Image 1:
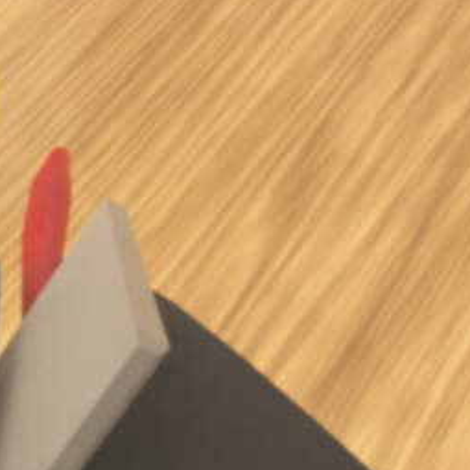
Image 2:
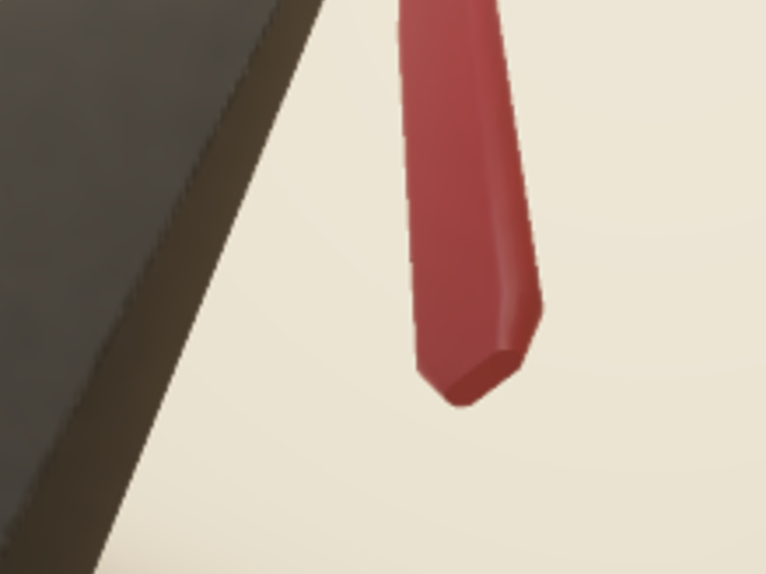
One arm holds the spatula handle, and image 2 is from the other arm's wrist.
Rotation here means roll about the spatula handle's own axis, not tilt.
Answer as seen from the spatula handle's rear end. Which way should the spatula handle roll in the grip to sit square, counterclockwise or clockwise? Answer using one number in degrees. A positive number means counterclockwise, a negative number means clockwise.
32
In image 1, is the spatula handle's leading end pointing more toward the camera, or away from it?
Away
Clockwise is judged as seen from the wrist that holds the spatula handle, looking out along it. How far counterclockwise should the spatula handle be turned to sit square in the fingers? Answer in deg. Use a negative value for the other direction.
32
